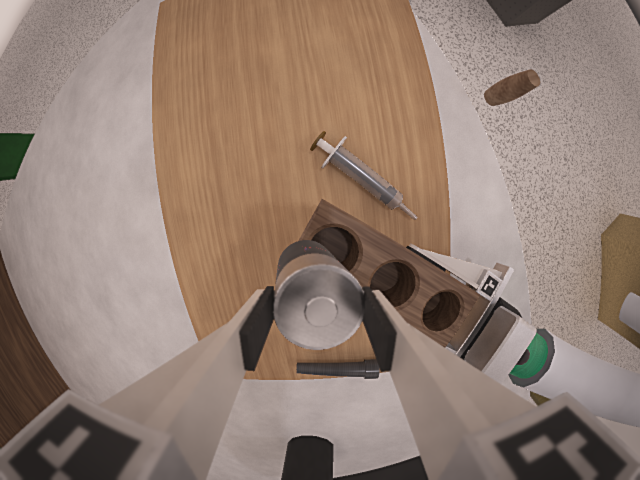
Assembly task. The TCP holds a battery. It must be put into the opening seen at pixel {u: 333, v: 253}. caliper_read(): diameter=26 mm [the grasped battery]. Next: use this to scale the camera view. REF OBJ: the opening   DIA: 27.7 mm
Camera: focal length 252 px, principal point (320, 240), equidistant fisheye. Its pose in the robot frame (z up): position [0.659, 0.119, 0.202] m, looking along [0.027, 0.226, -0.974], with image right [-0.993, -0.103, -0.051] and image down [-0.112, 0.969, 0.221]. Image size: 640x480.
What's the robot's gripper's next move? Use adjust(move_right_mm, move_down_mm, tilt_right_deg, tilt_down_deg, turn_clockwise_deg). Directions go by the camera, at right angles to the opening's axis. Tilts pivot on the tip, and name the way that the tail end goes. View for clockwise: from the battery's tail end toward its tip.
adjust(14.0, -3.3, -7, 0, 0)

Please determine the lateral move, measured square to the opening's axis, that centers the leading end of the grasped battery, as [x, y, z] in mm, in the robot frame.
[-13.5, -4.7, -1.1]

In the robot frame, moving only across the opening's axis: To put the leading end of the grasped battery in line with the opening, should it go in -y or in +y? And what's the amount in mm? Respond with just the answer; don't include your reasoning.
-y, 4.7 mm

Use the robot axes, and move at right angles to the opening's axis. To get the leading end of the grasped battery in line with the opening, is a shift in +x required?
No
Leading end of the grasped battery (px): (305, 267)
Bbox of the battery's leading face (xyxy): [277, 240, 333, 293]
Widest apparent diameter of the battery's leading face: 56 px
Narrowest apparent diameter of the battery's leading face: 54 px
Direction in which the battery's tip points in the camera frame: [-0.14, -0.13, 0.98]
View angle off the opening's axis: 11.4°

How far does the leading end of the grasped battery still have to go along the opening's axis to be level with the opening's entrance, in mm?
Can't tell exactly when looking along the axis: probably 15 to 29 mm. A look from the side would help.
